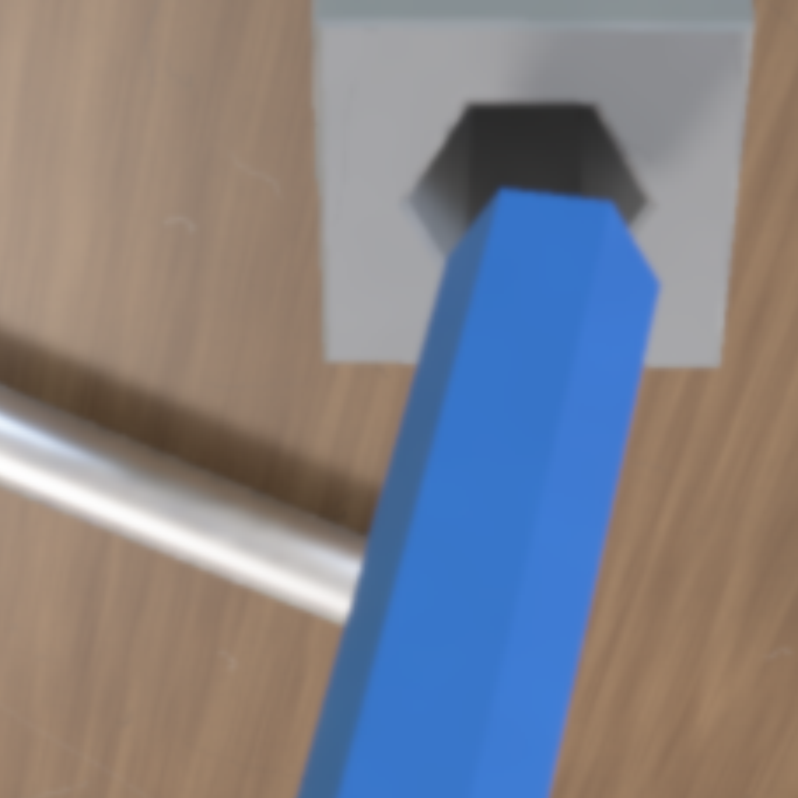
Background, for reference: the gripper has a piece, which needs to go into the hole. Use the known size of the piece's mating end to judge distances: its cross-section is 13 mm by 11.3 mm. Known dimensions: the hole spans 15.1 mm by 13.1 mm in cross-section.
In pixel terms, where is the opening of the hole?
x=526, y=204
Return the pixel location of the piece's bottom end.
x=553, y=270
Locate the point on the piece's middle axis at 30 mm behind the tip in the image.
x=458, y=649
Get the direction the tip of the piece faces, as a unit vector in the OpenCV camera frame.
[0.21, -0.83, 0.51]
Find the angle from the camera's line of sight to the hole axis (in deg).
31°
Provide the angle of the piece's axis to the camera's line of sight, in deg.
43°
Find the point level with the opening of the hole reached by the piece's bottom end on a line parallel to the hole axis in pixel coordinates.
x=553, y=185
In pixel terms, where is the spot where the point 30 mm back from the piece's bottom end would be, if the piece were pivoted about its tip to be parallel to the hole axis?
x=552, y=585
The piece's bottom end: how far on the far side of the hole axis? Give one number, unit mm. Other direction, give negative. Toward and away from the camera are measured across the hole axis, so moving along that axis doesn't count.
-1.3
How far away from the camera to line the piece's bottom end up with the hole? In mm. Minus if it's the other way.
1.3
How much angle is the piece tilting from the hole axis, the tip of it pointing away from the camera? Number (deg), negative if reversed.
-10
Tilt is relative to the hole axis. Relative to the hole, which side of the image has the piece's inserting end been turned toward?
Right
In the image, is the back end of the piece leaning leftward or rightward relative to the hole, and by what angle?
Leftward, 10°
